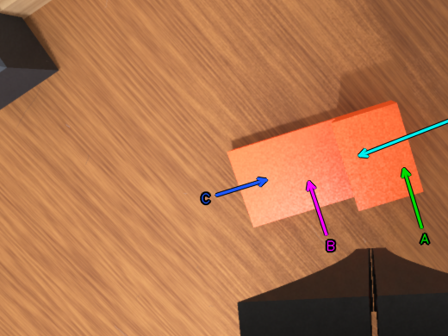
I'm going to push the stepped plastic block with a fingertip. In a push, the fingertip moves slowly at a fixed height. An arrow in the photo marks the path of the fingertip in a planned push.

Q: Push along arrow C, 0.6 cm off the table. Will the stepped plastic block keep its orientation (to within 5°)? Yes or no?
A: Yes

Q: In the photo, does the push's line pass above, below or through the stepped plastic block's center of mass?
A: Through it

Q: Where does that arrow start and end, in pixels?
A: From [216, 195] to [265, 180]
